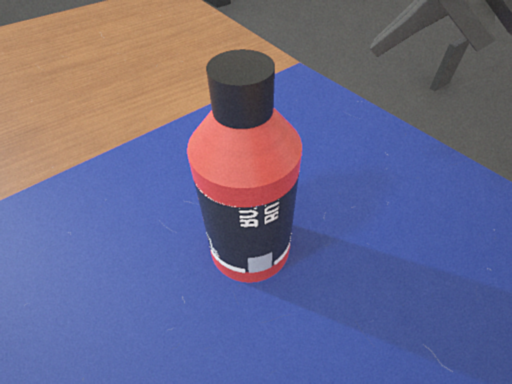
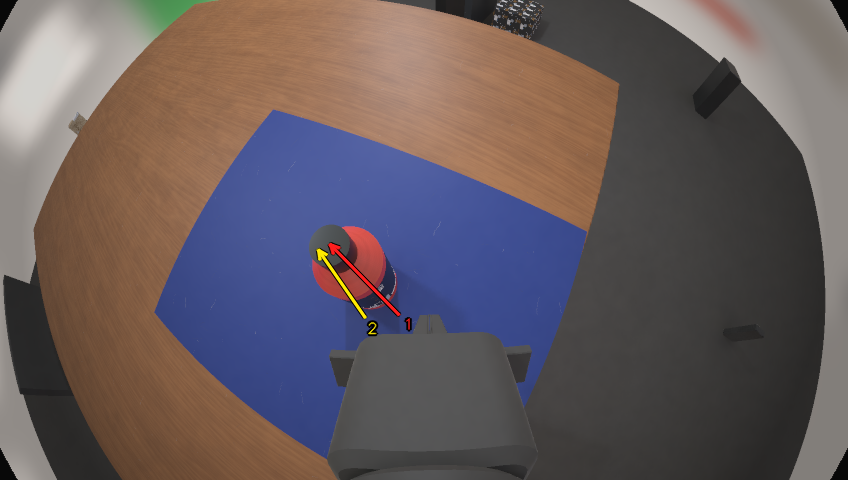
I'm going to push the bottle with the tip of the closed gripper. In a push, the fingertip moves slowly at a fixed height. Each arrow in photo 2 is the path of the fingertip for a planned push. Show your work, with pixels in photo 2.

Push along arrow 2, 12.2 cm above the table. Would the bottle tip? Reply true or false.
Center of mass: [358, 272]
Path: [364, 317] to [318, 250]
The push is 12.2 cm up, and the edge of the base is 2.9 cm past the center of mass.
Tipping takes table friction over about 0.2, and most tables have more.
Answer: true
